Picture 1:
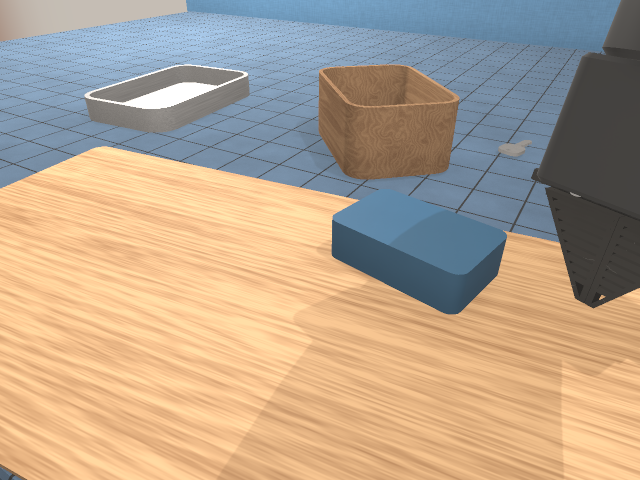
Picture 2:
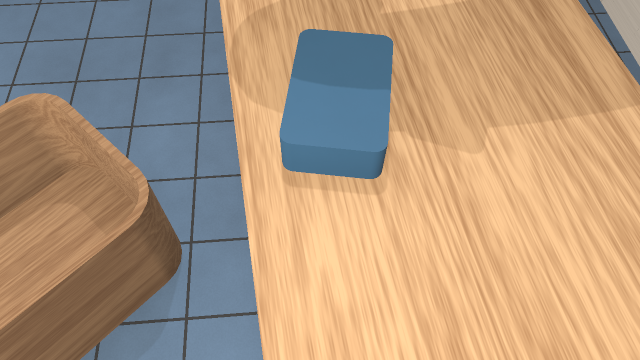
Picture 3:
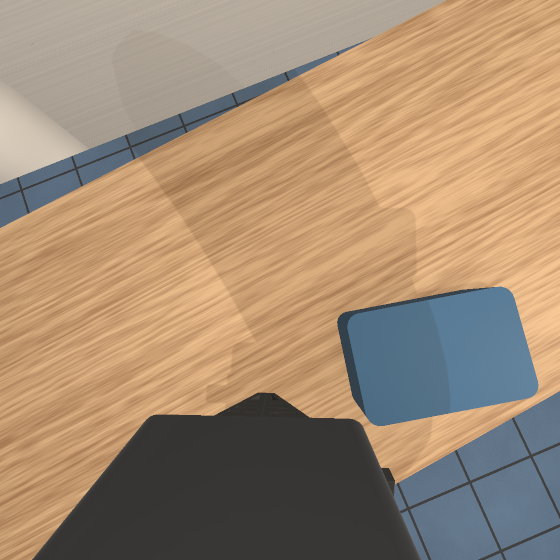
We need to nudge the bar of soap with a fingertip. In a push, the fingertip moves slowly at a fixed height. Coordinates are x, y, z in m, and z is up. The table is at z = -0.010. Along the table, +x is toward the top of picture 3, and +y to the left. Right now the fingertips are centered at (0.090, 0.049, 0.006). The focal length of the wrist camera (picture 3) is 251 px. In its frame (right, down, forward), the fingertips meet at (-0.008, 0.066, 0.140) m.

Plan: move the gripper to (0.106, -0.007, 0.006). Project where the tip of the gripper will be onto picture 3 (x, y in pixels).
(367, 369)

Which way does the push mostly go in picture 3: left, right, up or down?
right

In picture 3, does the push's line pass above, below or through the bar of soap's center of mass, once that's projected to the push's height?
Through it

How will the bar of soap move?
It slides along with almost no turn.

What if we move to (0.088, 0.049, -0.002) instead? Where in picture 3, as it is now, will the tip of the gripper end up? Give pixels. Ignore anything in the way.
(267, 396)

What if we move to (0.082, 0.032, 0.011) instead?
(297, 417)

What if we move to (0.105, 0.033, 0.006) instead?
(294, 370)

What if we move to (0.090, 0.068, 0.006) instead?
(232, 398)
